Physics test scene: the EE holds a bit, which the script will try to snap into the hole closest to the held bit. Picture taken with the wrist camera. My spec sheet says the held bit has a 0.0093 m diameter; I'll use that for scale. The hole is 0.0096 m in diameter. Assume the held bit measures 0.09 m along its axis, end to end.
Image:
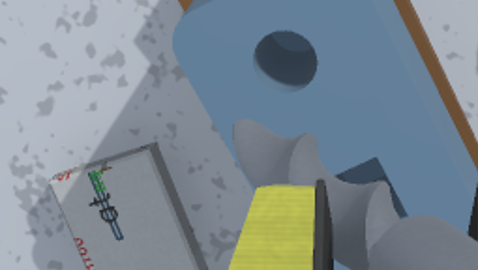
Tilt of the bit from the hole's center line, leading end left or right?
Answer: Left
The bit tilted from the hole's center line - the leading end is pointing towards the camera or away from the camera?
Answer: Away
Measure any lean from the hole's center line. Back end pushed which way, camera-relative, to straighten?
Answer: Away from the camera.
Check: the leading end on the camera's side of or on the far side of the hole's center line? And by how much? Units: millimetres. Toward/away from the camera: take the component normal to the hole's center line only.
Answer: Far side, 1 mm
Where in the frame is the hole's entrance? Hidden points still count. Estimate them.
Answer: (285, 62)
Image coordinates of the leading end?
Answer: (262, 144)
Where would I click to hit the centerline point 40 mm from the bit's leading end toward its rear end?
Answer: (376, 233)
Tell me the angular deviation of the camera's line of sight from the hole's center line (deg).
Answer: 17.1°
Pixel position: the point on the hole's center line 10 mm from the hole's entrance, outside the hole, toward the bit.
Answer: (278, 82)
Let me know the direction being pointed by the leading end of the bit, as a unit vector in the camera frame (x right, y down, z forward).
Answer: [-0.39, -0.29, 0.88]
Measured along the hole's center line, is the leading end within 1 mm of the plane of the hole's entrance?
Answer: No
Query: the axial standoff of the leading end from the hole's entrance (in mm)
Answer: 33 mm
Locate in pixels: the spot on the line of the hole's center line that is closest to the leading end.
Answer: (260, 137)
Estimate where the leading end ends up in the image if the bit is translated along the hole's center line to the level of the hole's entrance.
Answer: (286, 68)
